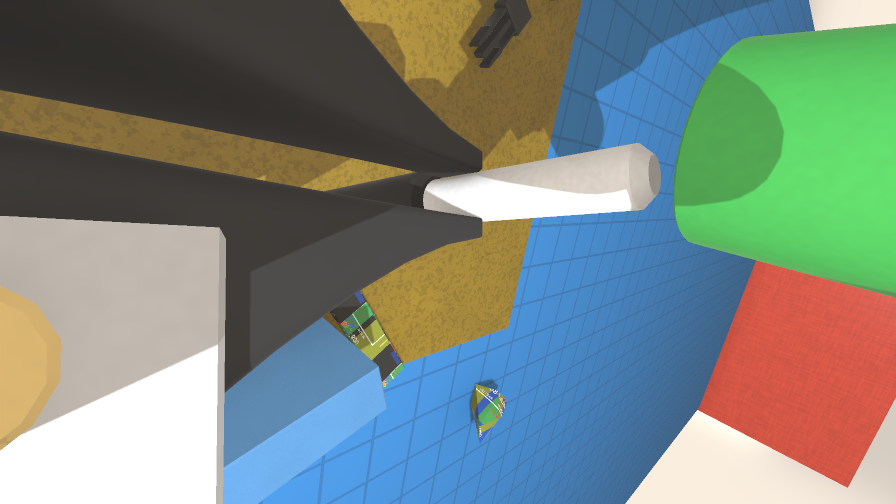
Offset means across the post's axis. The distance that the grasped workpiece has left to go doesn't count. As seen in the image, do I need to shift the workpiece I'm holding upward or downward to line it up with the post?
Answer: downward
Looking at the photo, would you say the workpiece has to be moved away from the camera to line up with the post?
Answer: No
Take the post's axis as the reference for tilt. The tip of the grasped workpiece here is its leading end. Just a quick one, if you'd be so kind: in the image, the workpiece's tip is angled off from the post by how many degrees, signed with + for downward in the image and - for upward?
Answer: -16°
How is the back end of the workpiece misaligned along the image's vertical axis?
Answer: Tilted down
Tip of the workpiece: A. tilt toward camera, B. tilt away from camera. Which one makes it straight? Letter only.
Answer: A
